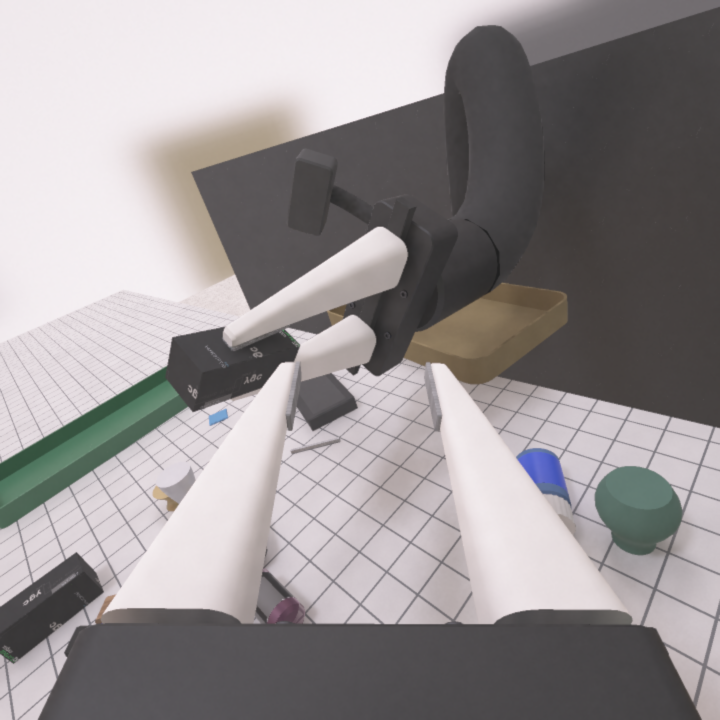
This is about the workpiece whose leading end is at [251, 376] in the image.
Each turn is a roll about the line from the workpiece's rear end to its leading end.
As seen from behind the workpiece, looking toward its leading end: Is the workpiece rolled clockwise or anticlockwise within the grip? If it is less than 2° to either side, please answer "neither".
Anticlockwise
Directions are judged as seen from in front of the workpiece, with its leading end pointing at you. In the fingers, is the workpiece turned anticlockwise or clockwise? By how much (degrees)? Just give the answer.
Clockwise, 13°
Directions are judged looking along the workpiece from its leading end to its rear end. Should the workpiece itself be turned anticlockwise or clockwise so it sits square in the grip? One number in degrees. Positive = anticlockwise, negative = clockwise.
13
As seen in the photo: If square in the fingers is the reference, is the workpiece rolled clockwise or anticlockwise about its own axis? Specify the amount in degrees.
Clockwise, 13°
